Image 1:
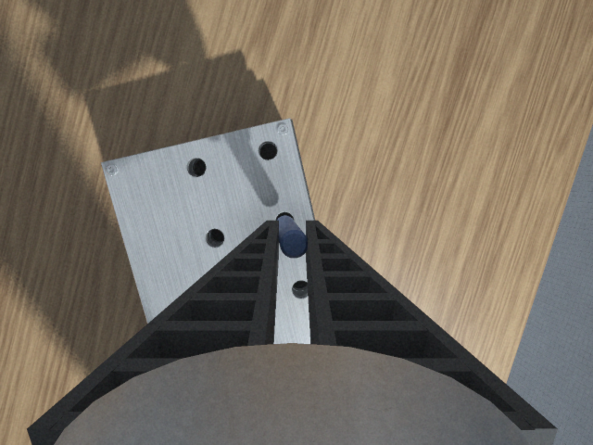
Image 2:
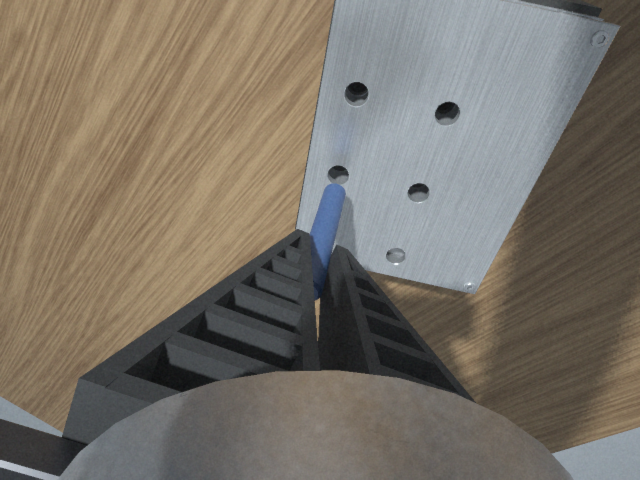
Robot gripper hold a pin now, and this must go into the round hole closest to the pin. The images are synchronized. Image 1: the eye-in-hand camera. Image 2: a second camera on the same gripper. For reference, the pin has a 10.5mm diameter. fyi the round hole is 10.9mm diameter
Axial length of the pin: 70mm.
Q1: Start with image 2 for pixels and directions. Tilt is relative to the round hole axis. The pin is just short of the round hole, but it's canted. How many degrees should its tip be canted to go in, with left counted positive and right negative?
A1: +2°
